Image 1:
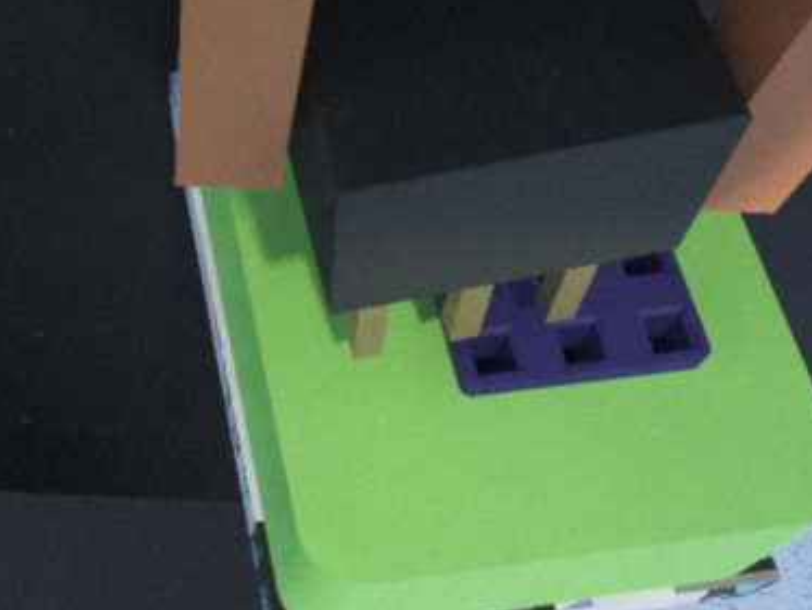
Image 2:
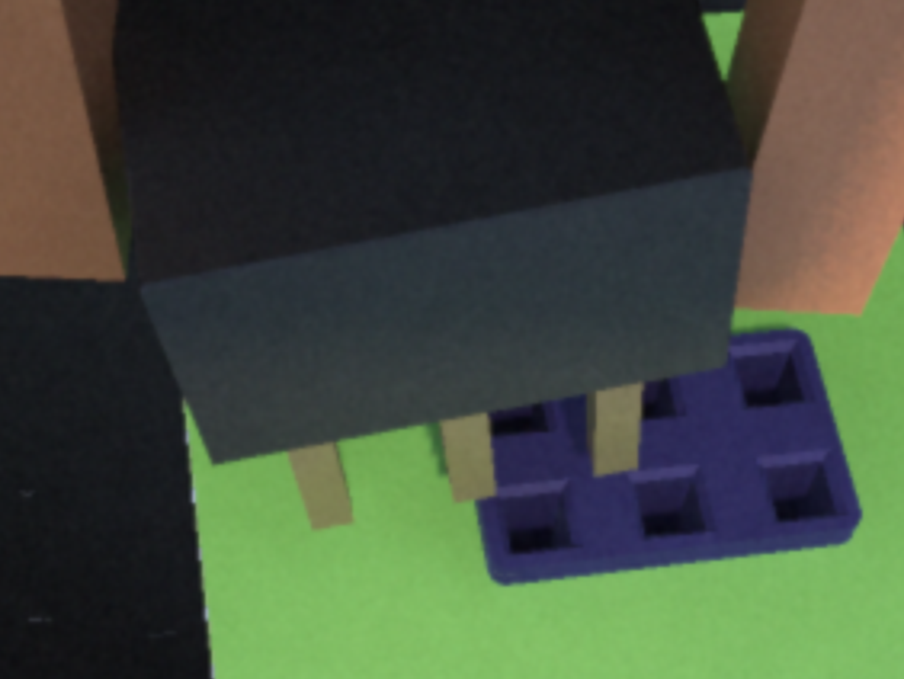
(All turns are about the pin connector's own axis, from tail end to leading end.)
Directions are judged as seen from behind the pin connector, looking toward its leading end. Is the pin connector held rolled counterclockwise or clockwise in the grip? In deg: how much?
11° counterclockwise
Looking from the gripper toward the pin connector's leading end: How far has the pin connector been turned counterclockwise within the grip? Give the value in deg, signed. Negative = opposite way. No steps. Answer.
+11
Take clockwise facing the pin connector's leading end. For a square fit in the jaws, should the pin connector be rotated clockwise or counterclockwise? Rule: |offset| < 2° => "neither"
Counterclockwise
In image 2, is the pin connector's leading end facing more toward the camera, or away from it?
Away
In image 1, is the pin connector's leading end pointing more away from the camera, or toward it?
Away
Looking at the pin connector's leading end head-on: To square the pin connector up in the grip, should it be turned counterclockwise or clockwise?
Counterclockwise
